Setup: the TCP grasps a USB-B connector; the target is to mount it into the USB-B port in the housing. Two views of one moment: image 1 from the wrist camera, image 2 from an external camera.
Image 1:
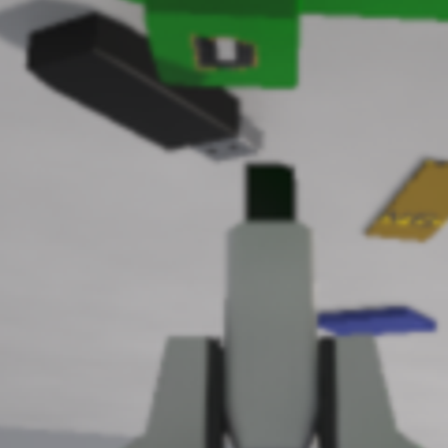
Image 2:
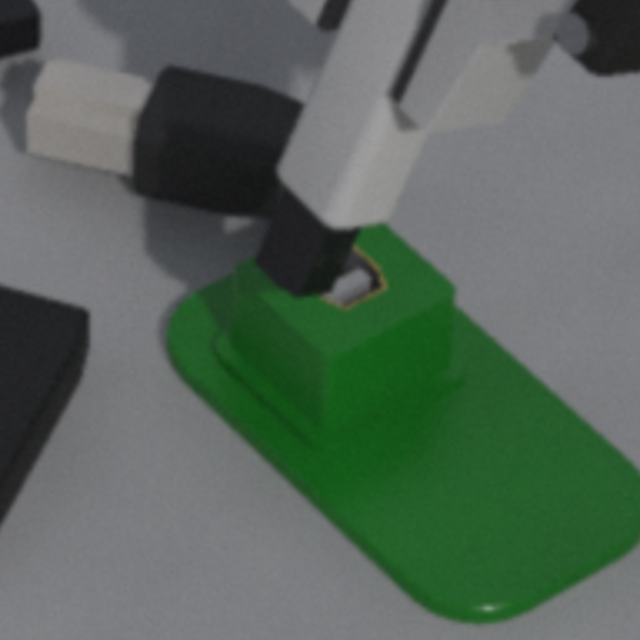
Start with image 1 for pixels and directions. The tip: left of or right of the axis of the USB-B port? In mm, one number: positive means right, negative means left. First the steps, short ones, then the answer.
Tip at [270, 179], USB-B port at [225, 53]
Gap along the axis ≈ 12.6 mm
Pushed straight in, it lands at [274, 98]
Its miss has a component of 51.7 px right
Scale that way ≈ 7.07 px/mm
Offset = 51.7 / 7.07 = 7.3 mm
Final answer: +7.3
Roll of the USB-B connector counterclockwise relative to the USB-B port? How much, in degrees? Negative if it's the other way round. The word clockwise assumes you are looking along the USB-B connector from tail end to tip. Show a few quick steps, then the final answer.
Across its tip, its midline runs from [245, 179] to [295, 179]
Matched to the USB-B port, that would run from [245, 179] to [295, 179]
So it's rolled about 0°
Final answer: 0
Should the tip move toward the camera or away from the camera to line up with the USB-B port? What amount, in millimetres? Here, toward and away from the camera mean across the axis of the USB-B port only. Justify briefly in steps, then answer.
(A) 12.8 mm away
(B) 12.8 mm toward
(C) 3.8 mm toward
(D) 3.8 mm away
Image 1: tip at [270, 179], USB-B port at [225, 53]
Image 2: tip at [295, 278], USB-B port at [345, 279]
Let g be the gap along the axis, d the offset away from image 1's camera, and s the offset to the right in image 1
s ≈ 7.3 mm
In image 1 it looks 16.9 mm out along the axis: 0.9 g + 0.44 d - 0.01 s = 16.9
In image 2 it looks -5.9 mm across the axis (right is positive): -0.8 d + 0.6 s = -5.9
Solving: g = 12.6 mm, d = 12.8 mm
Final answer: B
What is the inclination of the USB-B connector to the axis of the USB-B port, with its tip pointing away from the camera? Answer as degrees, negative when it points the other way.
+22
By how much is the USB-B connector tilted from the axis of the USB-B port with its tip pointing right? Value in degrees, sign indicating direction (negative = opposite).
-2
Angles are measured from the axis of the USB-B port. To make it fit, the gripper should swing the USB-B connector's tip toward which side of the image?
Right
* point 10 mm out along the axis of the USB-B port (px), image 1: [220, 124]
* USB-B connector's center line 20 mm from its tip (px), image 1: [270, 291]
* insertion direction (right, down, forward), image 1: [0.05, -0.99, 0.16]
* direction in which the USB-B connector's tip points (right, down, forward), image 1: [-0.02, -0.86, 0.51]
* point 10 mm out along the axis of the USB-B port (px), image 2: [348, 219]
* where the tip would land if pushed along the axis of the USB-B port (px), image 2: [292, 354]
